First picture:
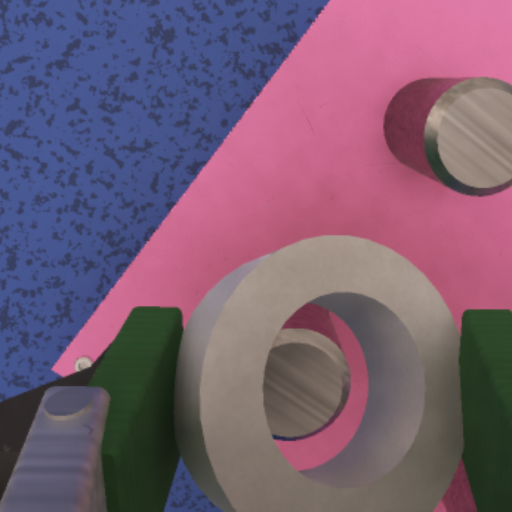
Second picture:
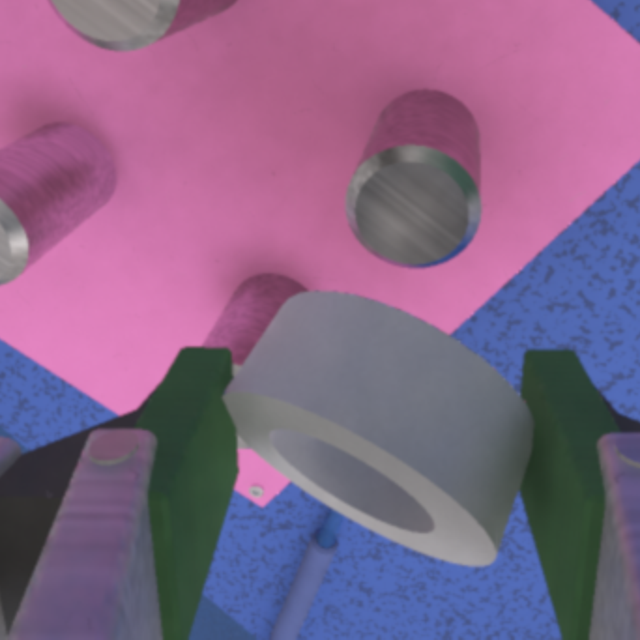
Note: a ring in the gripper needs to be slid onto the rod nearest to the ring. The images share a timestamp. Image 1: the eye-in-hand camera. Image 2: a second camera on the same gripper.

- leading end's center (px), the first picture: (299, 382)
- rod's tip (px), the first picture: (293, 390)
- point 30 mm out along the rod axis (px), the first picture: (311, 496)
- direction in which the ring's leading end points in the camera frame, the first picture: [-0.44, 0.29, 0.85]
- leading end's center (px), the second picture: (400, 379)
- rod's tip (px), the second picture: (411, 214)
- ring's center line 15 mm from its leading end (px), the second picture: (349, 482)
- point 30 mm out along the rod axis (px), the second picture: (389, 325)
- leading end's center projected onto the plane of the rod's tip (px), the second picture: (414, 285)
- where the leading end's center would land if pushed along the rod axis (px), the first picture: (287, 321)
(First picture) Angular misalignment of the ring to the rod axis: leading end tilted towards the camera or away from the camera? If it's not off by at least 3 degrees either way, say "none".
away
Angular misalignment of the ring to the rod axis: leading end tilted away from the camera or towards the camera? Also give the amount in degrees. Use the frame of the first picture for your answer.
away, 21 degrees
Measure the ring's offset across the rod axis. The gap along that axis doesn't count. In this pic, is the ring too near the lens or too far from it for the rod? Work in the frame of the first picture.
Too near
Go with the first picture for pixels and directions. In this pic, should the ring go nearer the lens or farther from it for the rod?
Farther
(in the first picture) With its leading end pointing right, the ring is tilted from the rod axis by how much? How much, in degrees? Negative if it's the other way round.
-23
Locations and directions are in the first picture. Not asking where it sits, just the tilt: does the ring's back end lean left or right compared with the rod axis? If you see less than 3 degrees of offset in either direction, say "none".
right
